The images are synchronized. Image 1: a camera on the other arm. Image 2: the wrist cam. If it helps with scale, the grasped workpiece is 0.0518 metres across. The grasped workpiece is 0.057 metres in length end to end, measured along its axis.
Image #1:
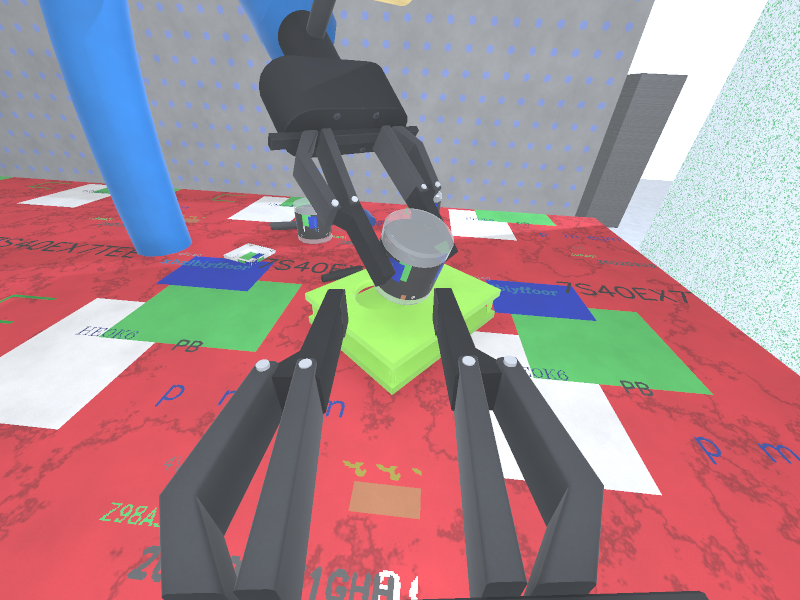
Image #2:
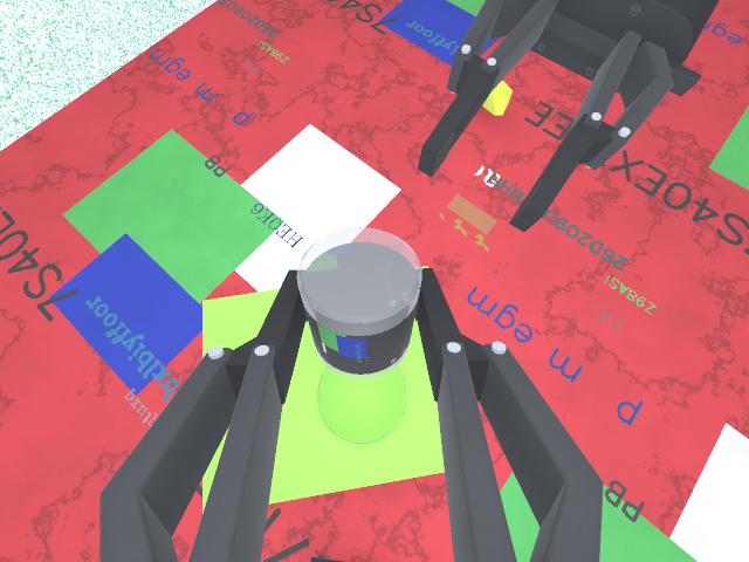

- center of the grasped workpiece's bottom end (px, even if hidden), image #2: (362, 335)

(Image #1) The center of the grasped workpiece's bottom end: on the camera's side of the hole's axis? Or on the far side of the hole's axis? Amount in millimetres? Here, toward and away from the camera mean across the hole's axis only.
26.4 mm to the camera's side

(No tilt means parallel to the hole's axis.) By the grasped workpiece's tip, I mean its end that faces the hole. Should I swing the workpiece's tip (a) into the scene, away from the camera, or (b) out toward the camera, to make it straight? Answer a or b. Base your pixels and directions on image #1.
b

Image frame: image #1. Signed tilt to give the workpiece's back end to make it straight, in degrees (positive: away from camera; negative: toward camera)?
+18°
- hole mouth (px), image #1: (382, 292)
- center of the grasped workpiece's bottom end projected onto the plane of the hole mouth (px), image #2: (364, 342)
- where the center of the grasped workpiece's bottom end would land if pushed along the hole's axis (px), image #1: (400, 309)
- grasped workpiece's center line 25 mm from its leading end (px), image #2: (361, 310)
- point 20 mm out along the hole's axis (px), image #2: (359, 395)

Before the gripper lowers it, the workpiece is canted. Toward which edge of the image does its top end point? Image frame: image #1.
Right

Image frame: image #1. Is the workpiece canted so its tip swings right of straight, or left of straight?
Left

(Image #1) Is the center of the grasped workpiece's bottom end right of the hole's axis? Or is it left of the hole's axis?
right

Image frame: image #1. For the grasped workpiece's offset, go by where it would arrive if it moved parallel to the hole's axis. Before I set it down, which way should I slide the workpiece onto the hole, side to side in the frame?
Left
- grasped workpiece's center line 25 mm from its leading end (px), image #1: (408, 261)
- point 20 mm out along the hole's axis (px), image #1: (383, 274)
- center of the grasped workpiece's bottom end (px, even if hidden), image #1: (401, 281)
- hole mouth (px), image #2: (361, 394)

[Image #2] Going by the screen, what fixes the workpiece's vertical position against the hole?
Bring it lower

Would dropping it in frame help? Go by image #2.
Yes
